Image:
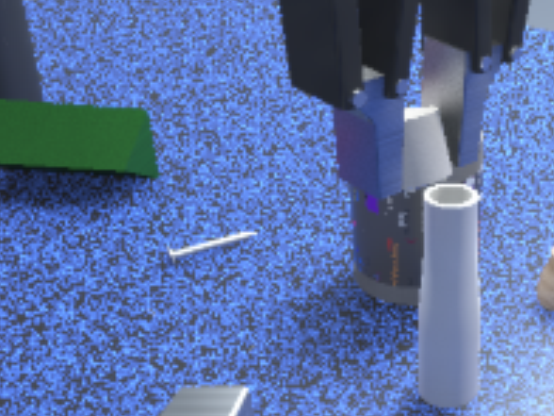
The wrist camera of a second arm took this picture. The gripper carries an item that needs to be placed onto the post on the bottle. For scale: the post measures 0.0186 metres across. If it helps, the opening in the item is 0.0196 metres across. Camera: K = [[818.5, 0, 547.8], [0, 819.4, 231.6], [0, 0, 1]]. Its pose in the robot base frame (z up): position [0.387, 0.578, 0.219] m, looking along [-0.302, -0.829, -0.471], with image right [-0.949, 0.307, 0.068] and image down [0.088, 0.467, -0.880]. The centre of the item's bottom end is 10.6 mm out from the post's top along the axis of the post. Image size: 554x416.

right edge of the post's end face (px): (478, 195)
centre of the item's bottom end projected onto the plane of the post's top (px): (414, 210)
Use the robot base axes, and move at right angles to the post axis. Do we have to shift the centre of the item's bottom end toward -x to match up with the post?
yes
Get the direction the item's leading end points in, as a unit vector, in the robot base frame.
[-0.17, 0.25, -0.95]
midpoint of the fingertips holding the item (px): (410, 168)
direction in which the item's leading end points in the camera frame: [0.17, 0.94, 0.29]
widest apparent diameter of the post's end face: 55 px
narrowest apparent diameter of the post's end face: 24 px
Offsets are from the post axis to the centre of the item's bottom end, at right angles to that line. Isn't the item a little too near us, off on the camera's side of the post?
Yes
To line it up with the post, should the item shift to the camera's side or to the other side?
the other side
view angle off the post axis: 64°
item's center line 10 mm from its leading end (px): (407, 150)
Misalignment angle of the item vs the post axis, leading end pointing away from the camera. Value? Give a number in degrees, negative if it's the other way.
-12
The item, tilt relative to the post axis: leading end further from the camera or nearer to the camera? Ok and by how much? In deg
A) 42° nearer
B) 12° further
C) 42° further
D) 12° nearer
D
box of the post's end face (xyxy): [423, 183, 478, 207]
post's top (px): (451, 194)
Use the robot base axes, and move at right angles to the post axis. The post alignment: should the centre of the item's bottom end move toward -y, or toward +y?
-y
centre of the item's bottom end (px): (414, 180)
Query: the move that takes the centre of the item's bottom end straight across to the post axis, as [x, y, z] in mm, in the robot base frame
[-13.9, -9.0, 0.0]
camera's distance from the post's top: 28.0 cm
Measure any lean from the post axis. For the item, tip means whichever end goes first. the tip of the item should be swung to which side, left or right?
left
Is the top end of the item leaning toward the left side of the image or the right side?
Left side
